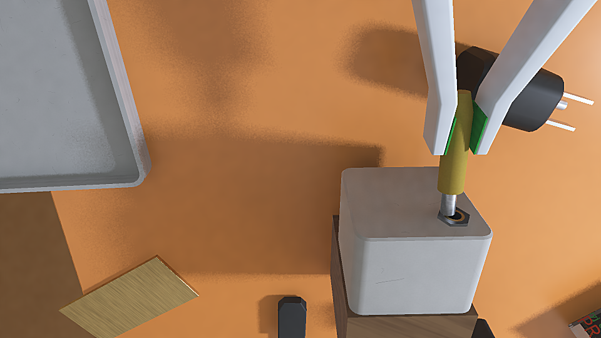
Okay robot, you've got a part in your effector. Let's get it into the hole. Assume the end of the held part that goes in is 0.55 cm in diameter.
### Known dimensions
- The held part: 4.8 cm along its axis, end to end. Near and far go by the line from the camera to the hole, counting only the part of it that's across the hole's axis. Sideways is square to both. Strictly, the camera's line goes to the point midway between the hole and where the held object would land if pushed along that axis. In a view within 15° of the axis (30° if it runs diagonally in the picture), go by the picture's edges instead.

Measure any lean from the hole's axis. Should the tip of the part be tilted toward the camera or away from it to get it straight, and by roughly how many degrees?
Away from the camera, 3°
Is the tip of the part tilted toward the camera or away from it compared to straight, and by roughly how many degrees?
Toward the camera, 3°
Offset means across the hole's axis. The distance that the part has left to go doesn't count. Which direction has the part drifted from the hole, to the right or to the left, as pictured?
It has drifted to the left.
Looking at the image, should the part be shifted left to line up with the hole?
No
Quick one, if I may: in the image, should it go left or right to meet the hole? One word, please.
right
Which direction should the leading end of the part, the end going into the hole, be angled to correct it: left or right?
left
